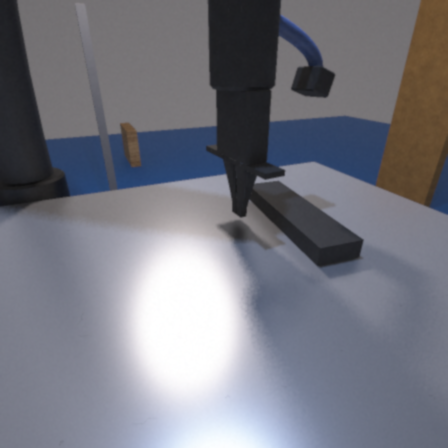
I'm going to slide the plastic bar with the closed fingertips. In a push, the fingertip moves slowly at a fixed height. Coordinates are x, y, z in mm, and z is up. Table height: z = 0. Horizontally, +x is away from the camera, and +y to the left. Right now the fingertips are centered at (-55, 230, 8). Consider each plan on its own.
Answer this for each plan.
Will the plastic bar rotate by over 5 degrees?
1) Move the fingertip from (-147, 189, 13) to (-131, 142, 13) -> Yes.
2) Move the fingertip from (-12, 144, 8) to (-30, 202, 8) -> Yes.
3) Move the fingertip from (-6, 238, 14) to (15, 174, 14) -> Yes.
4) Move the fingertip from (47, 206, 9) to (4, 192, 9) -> No.
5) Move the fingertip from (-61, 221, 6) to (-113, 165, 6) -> Yes.
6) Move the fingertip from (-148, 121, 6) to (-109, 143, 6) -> No.
